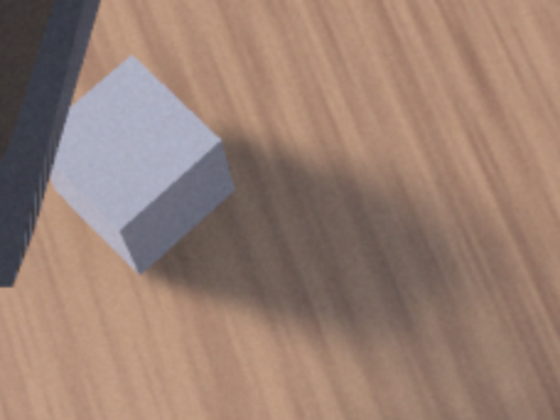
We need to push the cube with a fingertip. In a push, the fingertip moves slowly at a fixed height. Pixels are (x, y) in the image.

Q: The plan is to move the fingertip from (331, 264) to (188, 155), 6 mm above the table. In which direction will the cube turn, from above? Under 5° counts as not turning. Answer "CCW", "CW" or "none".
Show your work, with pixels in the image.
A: In the image, it goes mostly left.
The center of mass is at (135, 166). Projected to the push's height, it's at (140, 179).
The push's line passes above the center of mass.
Pushing left, above the center of mass, turns it counterclockwise.
Answer: CCW
